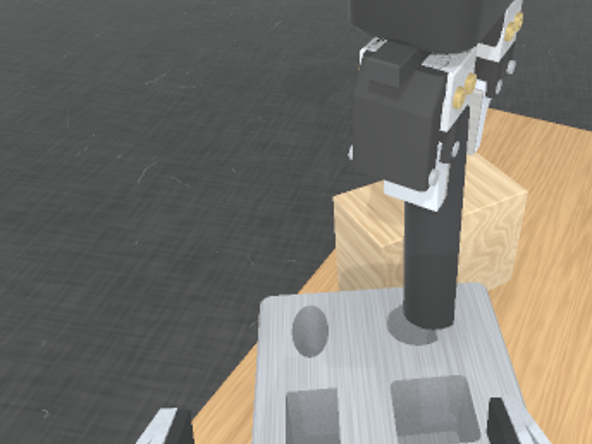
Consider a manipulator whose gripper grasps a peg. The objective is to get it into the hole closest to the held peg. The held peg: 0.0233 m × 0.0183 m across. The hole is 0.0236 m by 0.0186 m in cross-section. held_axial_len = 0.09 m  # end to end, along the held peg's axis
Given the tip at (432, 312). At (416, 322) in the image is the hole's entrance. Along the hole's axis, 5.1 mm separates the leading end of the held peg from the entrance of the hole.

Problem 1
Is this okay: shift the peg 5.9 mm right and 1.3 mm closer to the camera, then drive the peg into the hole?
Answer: No. That move goes the wrong way. Swing the peg's top 5° closer to the camera, pivoting on its tip. Move the peg 5.9 mm left and 1.3 mm closer to the camera. Then slide it straight in.
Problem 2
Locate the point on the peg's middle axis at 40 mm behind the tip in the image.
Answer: (436, 227)
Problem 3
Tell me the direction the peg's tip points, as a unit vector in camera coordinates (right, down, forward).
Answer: [-0.02, 0.81, 0.58]
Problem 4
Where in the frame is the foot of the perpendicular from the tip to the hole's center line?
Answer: (417, 313)
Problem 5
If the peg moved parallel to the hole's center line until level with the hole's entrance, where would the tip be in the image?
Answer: (431, 321)
